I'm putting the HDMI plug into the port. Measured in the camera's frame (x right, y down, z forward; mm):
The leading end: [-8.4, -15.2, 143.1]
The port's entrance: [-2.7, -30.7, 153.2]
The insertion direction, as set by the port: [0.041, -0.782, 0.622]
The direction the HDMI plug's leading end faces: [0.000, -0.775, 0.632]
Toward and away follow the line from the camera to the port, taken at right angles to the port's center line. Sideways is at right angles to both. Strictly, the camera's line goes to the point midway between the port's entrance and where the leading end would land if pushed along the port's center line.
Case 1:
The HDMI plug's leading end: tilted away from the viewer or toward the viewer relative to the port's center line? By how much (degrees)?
away, 1 degree
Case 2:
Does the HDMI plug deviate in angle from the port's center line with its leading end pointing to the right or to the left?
left
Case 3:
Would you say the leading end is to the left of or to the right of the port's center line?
left
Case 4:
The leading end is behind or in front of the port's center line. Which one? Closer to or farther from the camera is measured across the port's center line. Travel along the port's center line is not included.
behind
